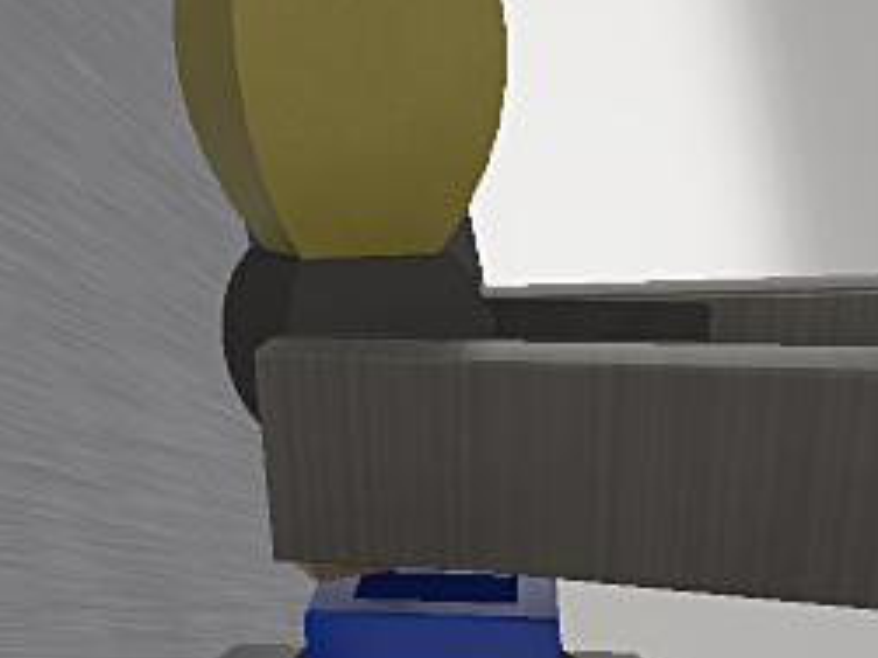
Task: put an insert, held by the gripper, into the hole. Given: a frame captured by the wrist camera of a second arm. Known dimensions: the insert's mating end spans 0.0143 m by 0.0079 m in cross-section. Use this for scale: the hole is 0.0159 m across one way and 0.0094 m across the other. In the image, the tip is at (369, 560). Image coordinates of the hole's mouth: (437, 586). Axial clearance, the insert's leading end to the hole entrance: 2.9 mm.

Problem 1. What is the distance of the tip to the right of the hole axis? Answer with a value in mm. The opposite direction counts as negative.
-6.6

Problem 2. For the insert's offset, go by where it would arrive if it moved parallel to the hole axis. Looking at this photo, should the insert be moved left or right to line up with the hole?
It should be moved right.

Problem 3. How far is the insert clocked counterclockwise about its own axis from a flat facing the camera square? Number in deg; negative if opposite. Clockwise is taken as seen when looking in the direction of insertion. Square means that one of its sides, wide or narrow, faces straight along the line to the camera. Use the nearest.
23

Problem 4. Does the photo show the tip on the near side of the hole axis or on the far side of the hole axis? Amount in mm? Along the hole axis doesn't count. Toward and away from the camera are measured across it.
1.2 mm to the near side

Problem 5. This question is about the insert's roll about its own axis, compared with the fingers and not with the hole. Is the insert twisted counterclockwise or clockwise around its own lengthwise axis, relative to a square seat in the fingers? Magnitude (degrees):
31° counterclockwise

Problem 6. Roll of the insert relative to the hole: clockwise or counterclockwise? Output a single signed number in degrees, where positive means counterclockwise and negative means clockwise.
30
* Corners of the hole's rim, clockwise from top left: (362, 570), (517, 575), (517, 604), (352, 598)
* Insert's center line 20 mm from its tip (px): (357, 342)
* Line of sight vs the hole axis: 73°
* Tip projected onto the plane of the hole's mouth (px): (370, 589)
